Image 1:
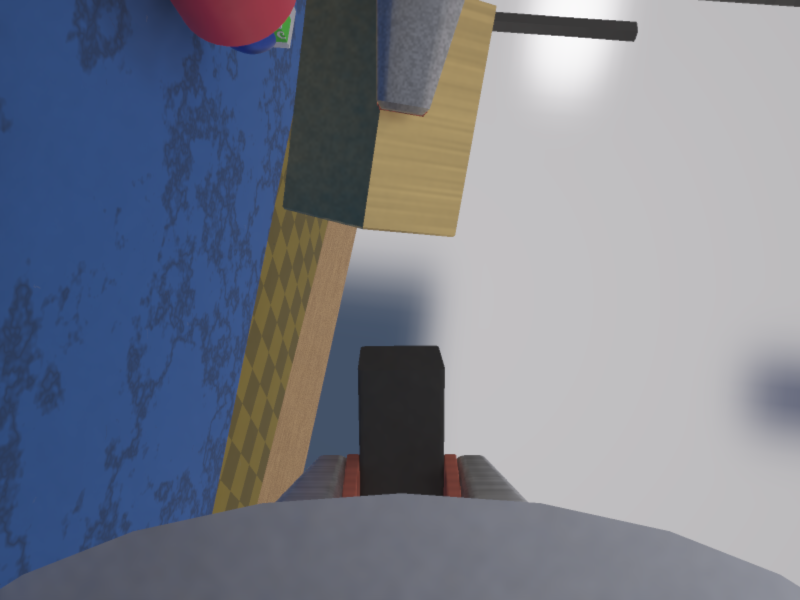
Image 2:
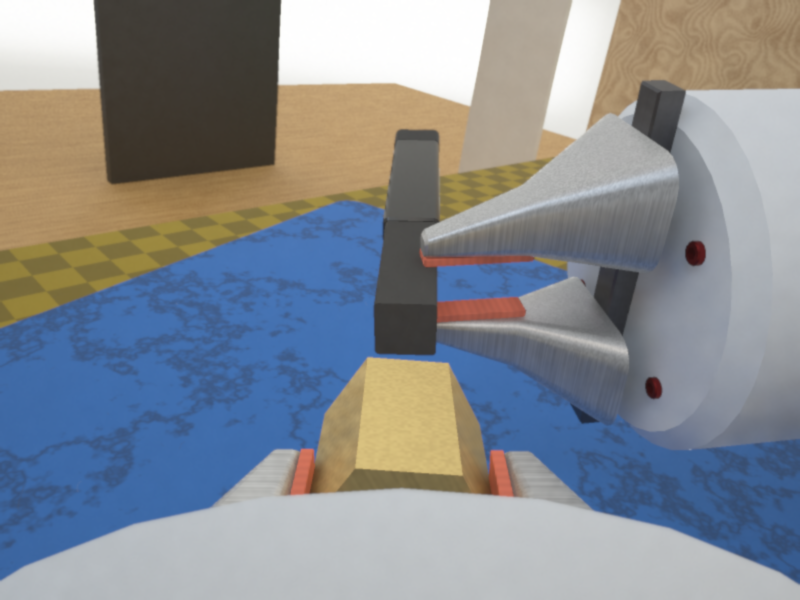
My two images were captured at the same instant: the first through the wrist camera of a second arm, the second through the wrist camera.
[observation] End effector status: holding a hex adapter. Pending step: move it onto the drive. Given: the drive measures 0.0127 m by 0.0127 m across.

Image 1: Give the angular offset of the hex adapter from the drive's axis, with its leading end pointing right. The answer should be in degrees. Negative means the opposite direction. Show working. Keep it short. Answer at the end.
Leading end at [373, 217]
10 mm back along its center line: [383, 148]
If it were straight, that would be at [372, 147]
The difference has a component of 11.3 px right
At about 7.0 px/mm, that's 11.3 / 7.0 = 1.6 mm
Its back end leans asin(1.6 / 10) = 9° that way, so its leading end points left
So: -9

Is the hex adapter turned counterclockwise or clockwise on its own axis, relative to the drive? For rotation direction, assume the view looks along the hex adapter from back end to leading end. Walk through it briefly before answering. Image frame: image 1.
Across its leading end, its midline runs from [288, 209] to [447, 225]
Matched to the drive, that would run from [285, 204] to [459, 231]
So it's rolled about 26° counterclockwise
So: Counterclockwise

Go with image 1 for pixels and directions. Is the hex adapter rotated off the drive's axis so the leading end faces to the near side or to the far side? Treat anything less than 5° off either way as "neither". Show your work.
If it were straight, the hex adapter would be seen about 85° from end-on
It's seen about 83° from end-on
Its back end leans 85 - 83 = 2° to the near side, so its leading end points to the far side
So: neither

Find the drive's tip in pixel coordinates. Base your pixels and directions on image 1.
[400, 357]

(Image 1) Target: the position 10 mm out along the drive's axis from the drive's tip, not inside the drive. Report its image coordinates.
[400, 293]

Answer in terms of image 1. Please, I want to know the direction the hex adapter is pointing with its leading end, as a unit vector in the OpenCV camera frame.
[-0.16, 0.96, 0.23]

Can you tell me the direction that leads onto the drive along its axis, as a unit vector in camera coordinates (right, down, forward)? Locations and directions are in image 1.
[0.00, 0.98, 0.20]

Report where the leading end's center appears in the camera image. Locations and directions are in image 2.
[402, 418]

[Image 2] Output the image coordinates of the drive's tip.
[405, 330]

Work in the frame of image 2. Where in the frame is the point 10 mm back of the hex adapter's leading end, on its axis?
[402, 453]

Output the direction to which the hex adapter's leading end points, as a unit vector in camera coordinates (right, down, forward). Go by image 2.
[0.00, -0.40, 0.92]

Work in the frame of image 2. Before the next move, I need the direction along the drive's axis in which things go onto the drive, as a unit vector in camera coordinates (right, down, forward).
[0.04, -0.54, 0.84]

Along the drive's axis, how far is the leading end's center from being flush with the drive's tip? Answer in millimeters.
21.4 mm

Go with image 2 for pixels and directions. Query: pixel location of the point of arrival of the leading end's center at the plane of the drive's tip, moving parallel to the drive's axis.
[406, 345]

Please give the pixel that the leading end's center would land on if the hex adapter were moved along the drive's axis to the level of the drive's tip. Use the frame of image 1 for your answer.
[375, 358]
